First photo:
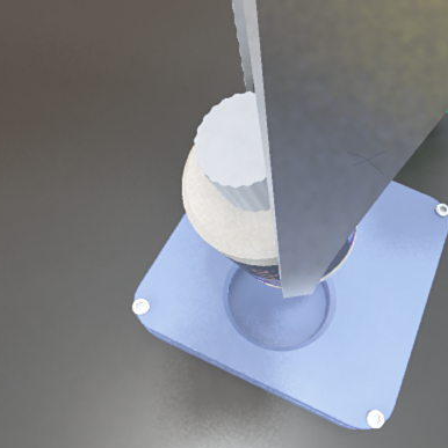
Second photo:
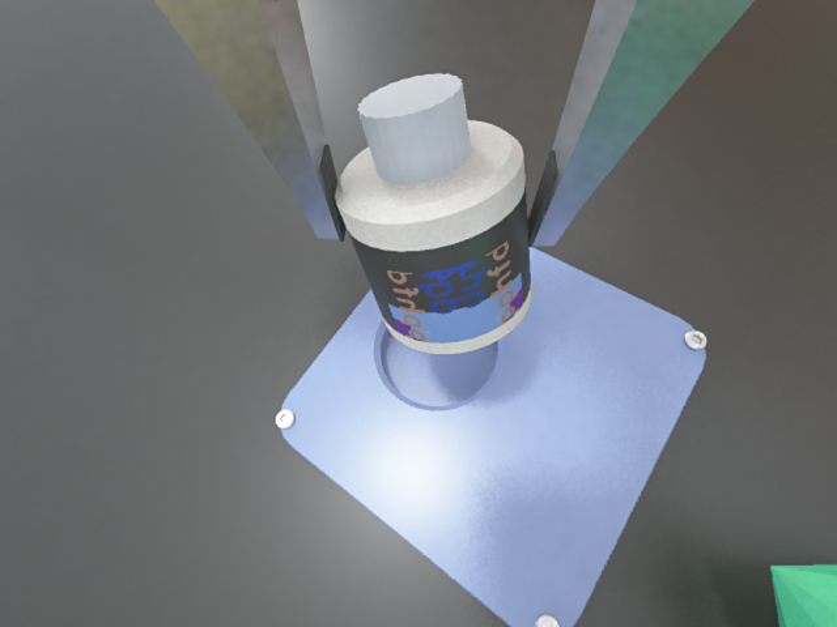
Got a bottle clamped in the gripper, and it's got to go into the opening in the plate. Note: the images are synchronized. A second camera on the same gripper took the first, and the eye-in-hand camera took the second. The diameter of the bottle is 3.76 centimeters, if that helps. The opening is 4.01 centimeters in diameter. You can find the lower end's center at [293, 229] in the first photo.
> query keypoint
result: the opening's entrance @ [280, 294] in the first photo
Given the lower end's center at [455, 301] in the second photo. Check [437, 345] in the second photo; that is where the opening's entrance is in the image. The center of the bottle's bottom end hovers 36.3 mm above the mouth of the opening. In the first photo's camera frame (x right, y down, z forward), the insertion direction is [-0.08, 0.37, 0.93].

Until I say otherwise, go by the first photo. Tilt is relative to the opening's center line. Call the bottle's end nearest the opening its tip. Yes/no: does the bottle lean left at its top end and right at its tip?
yes

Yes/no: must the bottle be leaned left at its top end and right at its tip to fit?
no

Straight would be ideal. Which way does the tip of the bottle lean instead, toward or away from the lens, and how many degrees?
Away from the lens, 16°

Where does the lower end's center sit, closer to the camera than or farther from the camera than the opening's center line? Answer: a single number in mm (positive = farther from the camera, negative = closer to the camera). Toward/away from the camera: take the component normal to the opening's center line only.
+7.8
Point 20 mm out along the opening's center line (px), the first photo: [287, 274]
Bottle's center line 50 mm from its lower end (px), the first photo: [244, 141]
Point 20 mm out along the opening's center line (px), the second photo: [431, 322]
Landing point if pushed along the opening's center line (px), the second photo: [462, 347]
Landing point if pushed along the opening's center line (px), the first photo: [279, 274]
